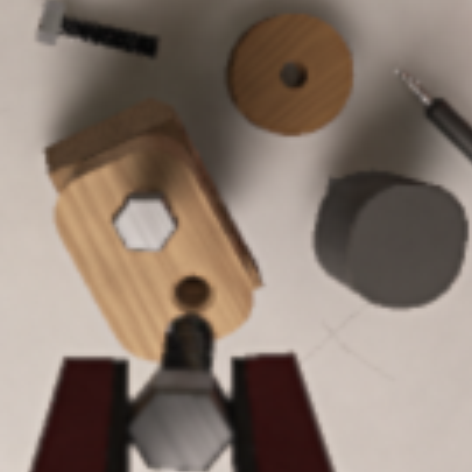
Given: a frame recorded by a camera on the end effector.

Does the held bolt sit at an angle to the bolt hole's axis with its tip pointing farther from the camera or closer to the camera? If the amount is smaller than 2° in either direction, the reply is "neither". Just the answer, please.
neither

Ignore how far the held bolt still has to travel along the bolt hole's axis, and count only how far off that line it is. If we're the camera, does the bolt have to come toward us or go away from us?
away from us

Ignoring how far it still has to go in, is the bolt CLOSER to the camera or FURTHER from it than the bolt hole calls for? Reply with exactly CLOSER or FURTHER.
CLOSER

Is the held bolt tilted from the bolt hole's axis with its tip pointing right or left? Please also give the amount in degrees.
right, 3°
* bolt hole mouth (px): [193, 293]
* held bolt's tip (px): [189, 334]
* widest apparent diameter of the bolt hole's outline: 37 px
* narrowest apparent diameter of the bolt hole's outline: 33 px
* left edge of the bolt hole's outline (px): [174, 294]
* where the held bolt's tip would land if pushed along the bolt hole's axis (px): [184, 230]
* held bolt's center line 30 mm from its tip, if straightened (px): [193, 408]
